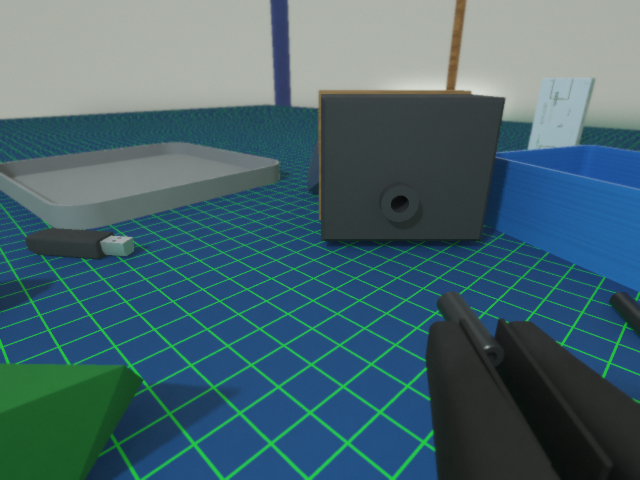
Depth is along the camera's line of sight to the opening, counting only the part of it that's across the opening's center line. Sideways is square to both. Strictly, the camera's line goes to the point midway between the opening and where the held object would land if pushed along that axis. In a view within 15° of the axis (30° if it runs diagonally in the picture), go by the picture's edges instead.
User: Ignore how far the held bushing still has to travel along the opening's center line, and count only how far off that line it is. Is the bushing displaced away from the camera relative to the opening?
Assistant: Yes
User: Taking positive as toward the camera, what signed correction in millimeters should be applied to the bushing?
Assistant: +0.9 mm
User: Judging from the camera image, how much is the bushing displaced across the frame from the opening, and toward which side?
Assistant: 2.6 mm toward the left
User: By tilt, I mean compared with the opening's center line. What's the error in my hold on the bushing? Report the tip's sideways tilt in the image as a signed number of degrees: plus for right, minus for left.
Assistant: -4°
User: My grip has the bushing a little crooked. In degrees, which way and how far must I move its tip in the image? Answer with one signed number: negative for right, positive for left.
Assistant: -4°
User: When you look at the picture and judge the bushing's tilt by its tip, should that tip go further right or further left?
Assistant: The tip should go further right.
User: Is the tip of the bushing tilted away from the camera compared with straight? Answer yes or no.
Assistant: no
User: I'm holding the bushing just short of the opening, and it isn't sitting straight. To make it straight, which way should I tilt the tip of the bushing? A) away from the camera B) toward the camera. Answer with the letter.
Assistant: A
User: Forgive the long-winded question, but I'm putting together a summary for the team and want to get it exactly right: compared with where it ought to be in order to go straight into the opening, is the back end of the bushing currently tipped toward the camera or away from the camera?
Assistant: Away
